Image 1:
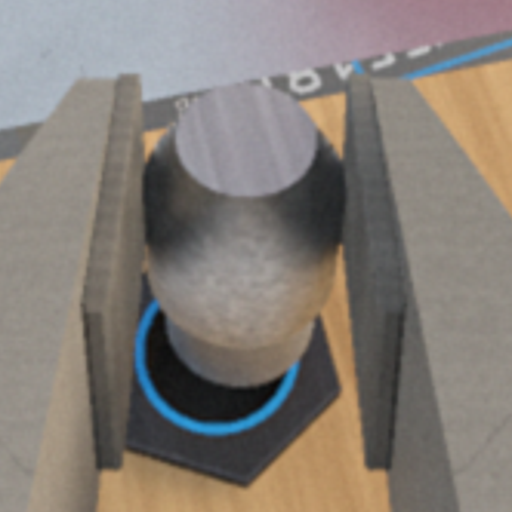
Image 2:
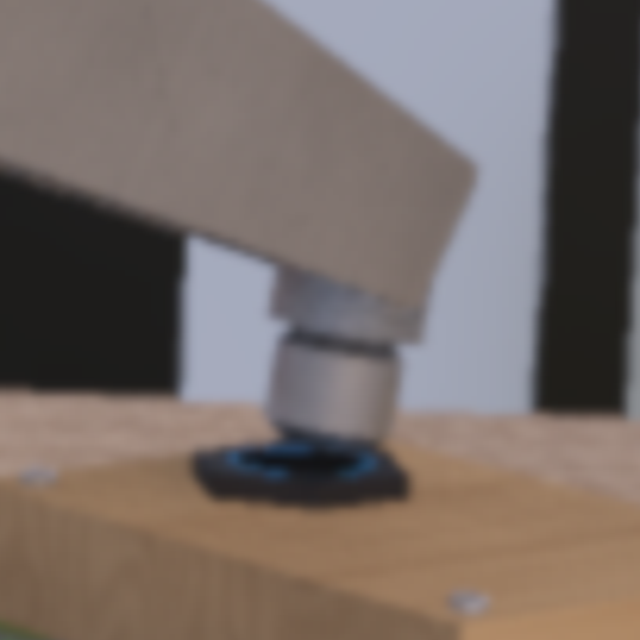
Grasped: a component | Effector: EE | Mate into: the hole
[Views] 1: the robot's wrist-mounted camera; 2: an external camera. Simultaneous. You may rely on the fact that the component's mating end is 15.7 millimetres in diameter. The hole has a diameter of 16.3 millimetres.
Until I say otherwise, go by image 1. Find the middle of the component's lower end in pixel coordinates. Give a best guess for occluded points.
[239, 326]
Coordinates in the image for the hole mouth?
[217, 349]
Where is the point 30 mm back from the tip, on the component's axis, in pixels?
[245, 169]
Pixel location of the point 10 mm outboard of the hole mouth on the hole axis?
[217, 319]
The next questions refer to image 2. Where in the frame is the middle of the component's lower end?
[324, 444]
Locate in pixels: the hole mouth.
[301, 460]
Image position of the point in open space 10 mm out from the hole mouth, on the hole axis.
[304, 378]
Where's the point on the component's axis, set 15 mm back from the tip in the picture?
[346, 321]
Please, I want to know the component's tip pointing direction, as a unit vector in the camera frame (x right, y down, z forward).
[-0.17, 0.96, 0.23]
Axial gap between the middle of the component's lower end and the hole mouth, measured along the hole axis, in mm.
2 mm
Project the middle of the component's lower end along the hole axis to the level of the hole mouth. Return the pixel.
[323, 463]
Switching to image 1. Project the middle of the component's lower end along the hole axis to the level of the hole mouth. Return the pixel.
[239, 333]
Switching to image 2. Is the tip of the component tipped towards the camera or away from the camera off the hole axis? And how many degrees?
Towards, 4 degrees
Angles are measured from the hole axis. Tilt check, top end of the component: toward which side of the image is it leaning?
Right
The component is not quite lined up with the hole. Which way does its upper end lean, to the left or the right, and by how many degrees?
To the right, 8°
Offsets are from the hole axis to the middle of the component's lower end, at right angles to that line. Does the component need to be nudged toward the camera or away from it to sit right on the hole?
Away from it
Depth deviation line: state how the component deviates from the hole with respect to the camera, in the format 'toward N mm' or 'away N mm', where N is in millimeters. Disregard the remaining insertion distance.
toward 1 mm
